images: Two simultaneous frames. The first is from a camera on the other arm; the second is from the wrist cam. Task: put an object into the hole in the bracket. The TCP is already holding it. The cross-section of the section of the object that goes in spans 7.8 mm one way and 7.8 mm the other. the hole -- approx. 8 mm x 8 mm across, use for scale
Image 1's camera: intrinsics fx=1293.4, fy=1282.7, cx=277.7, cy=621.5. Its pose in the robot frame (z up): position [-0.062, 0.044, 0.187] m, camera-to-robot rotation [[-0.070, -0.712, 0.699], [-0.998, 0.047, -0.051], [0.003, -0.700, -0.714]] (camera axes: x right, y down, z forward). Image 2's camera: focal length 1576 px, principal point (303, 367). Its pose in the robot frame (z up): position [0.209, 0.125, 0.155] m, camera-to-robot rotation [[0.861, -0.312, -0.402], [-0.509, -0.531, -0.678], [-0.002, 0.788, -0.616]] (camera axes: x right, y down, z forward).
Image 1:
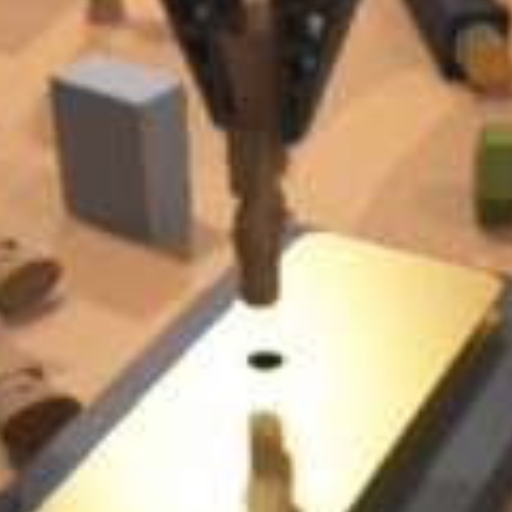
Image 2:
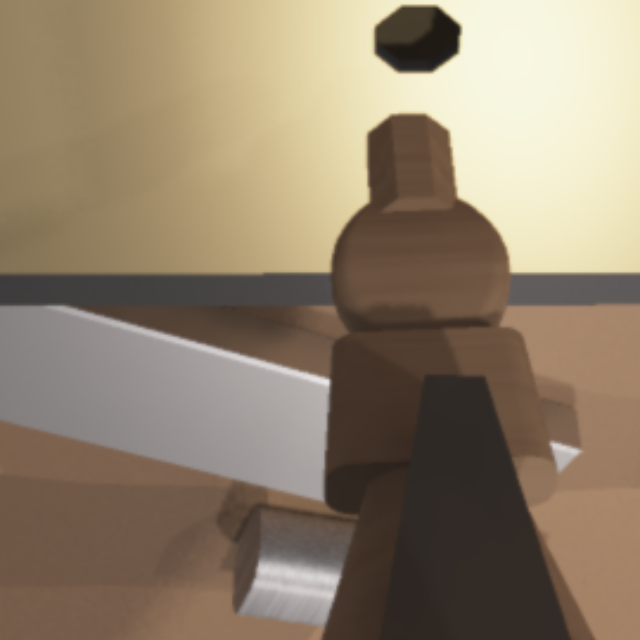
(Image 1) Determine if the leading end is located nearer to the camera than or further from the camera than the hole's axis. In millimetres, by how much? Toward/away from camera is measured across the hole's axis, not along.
nearer, 1.2 mm
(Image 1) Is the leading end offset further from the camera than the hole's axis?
no
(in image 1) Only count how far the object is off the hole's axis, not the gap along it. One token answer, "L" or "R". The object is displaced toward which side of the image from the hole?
L
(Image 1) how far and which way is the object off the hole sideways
1.1 mm left
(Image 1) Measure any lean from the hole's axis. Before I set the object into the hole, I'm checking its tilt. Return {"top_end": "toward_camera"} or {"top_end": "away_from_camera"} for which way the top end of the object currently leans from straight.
{"top_end": "away_from_camera"}
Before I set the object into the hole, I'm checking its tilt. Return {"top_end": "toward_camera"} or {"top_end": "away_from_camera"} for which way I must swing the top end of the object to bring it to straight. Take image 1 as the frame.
{"top_end": "toward_camera"}
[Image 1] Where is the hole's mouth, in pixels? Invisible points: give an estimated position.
(265, 360)
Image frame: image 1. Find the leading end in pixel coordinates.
(259, 301)
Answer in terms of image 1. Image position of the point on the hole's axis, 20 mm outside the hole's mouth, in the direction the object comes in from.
(265, 275)
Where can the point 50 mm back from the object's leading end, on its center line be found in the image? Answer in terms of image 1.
(259, 45)
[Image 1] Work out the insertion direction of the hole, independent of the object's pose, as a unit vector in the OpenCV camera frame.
[0.00, 0.70, 0.71]
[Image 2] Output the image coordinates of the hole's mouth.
(417, 39)
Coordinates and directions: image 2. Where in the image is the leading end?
(407, 142)
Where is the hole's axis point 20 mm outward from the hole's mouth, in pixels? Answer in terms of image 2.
(426, 184)
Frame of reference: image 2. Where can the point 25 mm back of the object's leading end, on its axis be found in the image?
(427, 351)
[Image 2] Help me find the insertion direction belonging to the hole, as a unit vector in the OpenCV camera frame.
[0.00, -0.79, 0.62]
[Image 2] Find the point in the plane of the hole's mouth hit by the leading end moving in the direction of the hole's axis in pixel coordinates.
(401, 36)
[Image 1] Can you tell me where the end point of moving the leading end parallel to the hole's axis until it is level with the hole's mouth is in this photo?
(260, 363)
